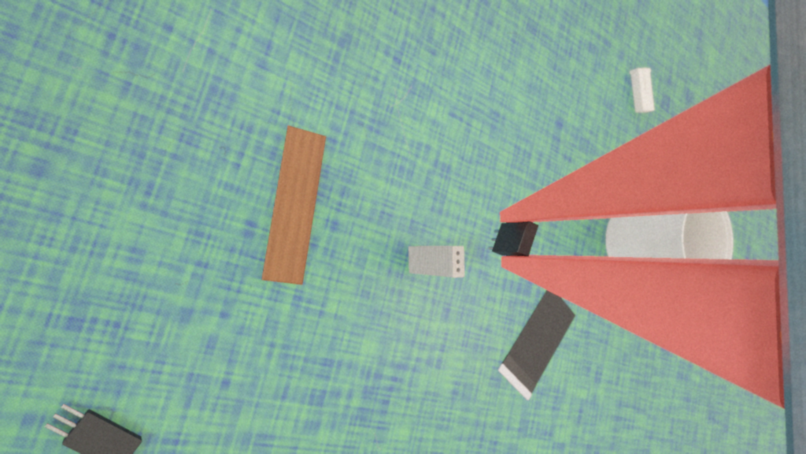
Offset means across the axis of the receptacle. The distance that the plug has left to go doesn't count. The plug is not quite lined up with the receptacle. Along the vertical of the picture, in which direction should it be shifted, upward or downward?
Downward

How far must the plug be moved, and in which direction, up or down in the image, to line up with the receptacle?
9.2 mm down

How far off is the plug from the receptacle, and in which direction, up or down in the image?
9.2 mm up

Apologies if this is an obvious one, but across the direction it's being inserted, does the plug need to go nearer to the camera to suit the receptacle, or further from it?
nearer

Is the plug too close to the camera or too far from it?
Too far

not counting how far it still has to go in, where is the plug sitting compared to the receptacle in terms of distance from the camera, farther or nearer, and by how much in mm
farther, 3.9 mm

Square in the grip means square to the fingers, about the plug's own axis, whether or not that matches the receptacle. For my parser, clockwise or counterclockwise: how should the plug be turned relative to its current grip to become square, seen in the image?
counterclockwise

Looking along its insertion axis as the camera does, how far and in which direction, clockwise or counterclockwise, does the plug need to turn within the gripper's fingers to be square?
It needs to turn 22° counterclockwise in the fingers.

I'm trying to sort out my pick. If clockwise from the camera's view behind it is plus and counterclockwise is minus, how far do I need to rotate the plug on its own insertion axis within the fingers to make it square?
-22°

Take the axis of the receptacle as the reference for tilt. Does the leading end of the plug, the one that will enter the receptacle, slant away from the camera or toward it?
away

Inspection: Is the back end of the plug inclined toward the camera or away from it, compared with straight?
The back end is inclined 16° toward the camera.

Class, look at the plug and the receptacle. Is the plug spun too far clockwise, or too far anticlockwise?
clockwise
